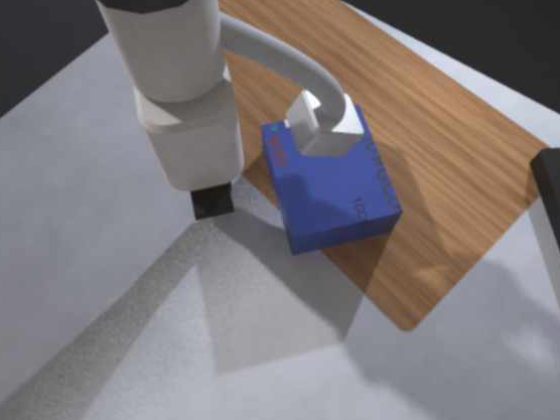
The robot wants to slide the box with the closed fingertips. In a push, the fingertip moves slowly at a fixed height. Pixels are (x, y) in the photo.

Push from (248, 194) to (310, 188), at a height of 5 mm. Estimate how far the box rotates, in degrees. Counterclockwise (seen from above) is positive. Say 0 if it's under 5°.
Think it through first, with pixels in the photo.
In the photo, it goes mostly right.
The center of mass is at (326, 178). Projected to the push's height, it's at (324, 186).
The push's line passes through the center of mass.
Pushing right, through the center of mass, slides it with almost no turn.
Answer: 0
